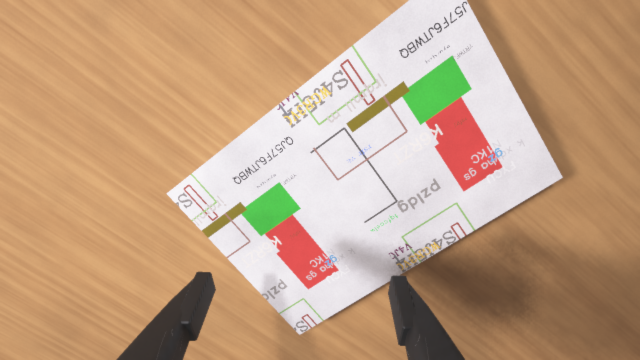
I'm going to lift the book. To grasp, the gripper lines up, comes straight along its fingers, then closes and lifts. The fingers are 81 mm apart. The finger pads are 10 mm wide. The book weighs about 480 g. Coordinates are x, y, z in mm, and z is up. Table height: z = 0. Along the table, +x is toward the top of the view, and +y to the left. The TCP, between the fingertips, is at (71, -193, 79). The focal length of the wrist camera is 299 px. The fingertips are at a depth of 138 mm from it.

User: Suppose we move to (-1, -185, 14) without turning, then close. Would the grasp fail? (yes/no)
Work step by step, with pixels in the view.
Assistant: Open fingertips: (244, 309) and (353, 311)
Their height above the table: 14 mm
Way in: clear.
The fingers overlap it by 10 mm from their tips.
They meet a corner or a slope.
That's too steep for friction to hold.
Answer: yes
